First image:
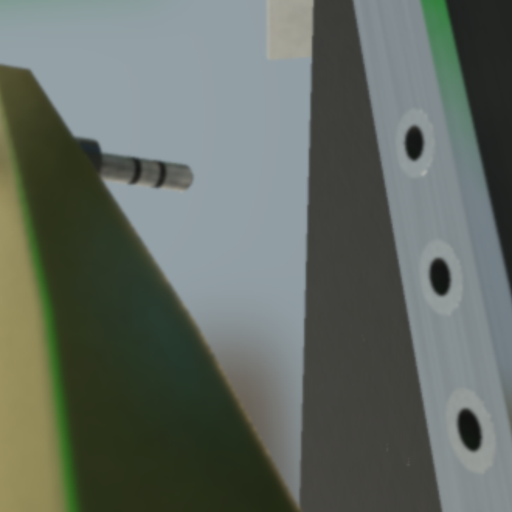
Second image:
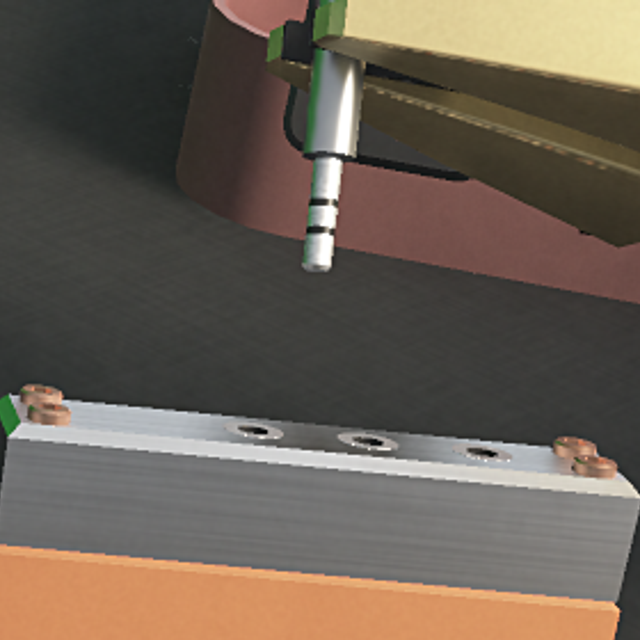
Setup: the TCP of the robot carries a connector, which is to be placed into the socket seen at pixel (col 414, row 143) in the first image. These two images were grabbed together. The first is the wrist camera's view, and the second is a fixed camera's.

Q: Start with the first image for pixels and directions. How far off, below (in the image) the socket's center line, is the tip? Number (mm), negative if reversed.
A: 5

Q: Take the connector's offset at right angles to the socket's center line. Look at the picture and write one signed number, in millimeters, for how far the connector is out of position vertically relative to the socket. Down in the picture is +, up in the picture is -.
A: +5 mm

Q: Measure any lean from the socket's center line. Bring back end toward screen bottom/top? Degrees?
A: Toward screen bottom, 6°

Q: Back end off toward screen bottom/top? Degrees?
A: Toward screen top, 6°

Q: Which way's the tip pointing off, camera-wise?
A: Away from the camera.

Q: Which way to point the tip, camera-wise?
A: Toward the camera.

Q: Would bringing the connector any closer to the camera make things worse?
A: No
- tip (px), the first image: (187, 178)
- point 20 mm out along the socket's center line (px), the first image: (235, 138)
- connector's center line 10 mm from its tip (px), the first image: (118, 168)
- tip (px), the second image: (316, 270)
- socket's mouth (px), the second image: (253, 430)
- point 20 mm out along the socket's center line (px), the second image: (280, 278)
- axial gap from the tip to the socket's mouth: 23 mm
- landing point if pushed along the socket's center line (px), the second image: (282, 451)
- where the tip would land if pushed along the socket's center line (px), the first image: (376, 184)

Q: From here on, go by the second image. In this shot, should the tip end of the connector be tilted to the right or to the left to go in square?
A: It should be tilted to the left.

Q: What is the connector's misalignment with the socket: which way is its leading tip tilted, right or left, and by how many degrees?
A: Right, 4 degrees
